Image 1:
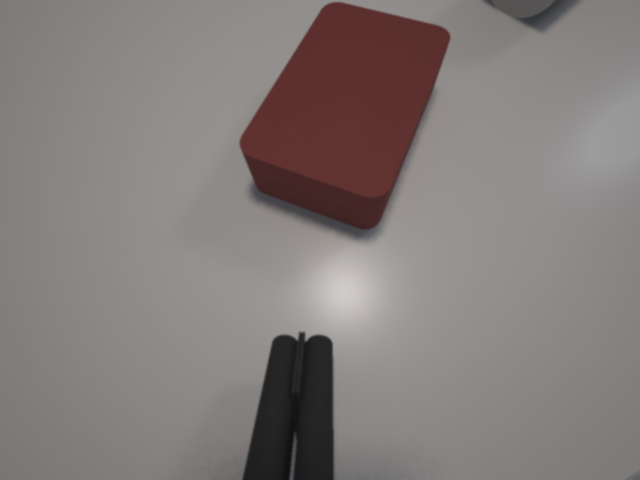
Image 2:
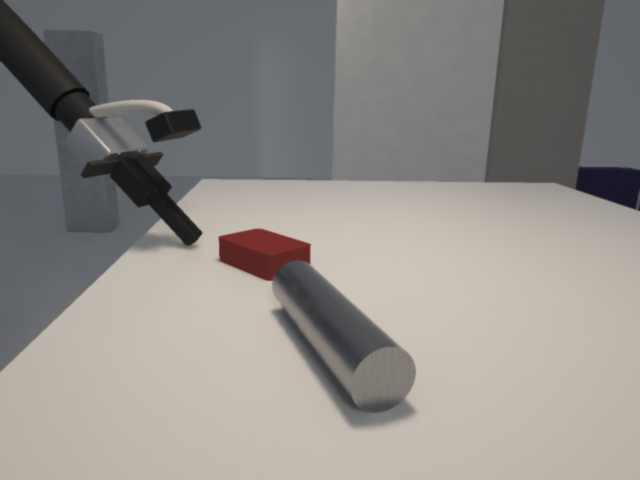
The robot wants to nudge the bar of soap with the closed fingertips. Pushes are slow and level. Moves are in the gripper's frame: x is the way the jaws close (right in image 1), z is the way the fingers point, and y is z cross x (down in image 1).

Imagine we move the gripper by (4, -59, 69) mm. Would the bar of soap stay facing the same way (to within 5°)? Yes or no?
No

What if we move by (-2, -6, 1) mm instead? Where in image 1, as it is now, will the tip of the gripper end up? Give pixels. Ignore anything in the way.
(296, 337)

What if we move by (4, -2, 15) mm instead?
(318, 319)

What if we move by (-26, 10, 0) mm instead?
(231, 375)

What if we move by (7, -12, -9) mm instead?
(323, 346)
